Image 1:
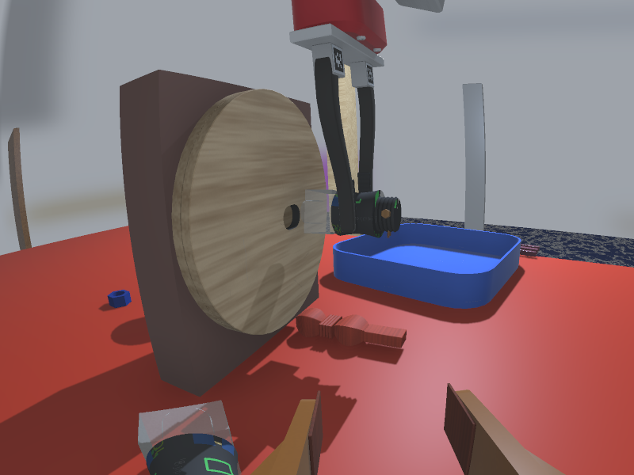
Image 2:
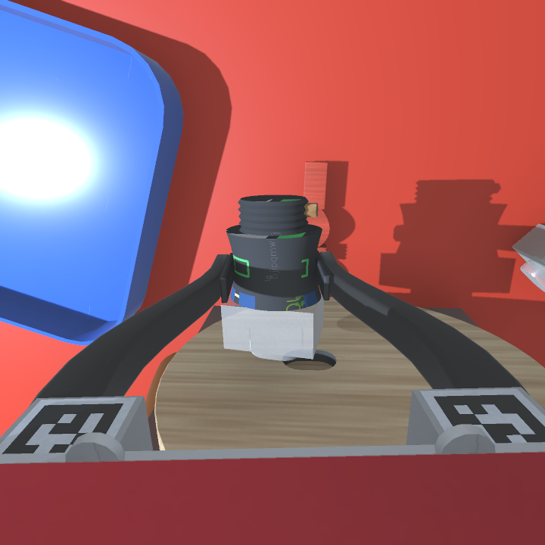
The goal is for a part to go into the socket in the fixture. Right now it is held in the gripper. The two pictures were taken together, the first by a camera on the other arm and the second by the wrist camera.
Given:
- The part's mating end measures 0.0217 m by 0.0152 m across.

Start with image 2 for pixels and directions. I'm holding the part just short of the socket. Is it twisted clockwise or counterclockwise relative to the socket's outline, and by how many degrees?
Clockwise, 10 degrees.
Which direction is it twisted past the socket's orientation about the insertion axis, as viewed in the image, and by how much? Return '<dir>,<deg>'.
clockwise,10
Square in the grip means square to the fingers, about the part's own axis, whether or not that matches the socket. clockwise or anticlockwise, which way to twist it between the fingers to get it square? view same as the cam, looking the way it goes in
anticlockwise
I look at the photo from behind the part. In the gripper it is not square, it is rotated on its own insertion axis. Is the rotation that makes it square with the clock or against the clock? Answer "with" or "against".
against
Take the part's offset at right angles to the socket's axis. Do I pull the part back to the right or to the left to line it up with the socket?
right
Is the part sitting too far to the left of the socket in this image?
Yes
